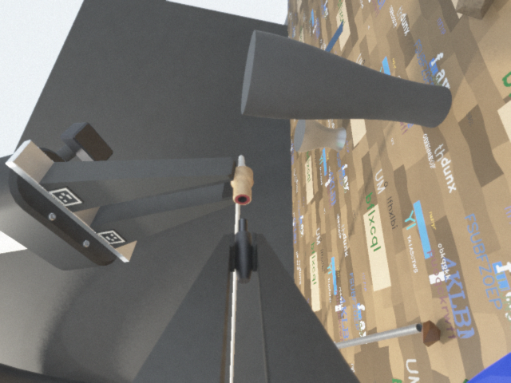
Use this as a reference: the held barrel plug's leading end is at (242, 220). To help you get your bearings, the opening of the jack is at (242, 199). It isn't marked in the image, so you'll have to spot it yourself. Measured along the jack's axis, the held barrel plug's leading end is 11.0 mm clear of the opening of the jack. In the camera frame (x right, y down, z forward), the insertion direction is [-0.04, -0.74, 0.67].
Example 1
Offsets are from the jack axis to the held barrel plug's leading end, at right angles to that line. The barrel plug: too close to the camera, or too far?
Too far
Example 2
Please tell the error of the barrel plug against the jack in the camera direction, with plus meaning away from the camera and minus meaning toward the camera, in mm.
+6 mm
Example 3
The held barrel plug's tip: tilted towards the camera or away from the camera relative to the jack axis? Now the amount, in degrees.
Away, 0.5 degrees
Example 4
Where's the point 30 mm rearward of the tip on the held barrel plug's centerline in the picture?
(243, 264)
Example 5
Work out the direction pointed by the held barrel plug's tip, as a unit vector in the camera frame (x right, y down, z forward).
[-0.04, -0.73, 0.68]
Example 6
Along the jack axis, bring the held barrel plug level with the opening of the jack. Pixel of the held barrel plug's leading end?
(242, 206)
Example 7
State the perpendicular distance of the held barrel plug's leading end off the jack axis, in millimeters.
6 mm
